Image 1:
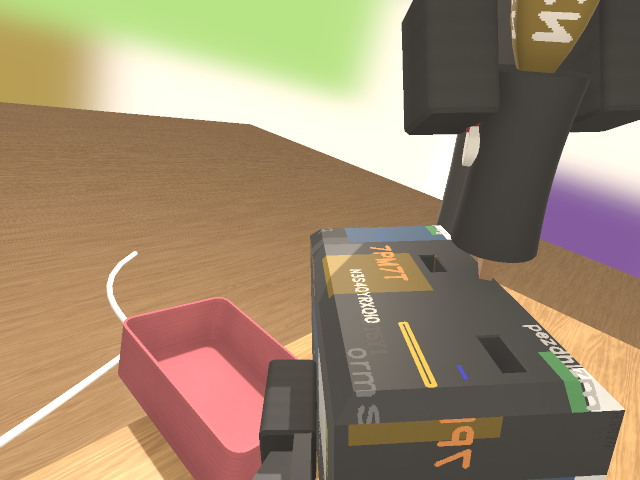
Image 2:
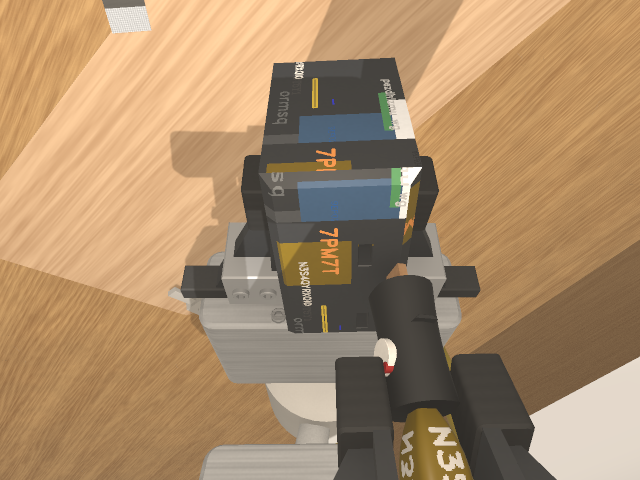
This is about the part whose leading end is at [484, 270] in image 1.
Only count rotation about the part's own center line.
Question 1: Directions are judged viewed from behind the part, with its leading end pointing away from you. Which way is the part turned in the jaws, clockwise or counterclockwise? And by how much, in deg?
19° clockwise
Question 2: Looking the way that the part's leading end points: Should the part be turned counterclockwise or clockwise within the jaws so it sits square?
Counterclockwise
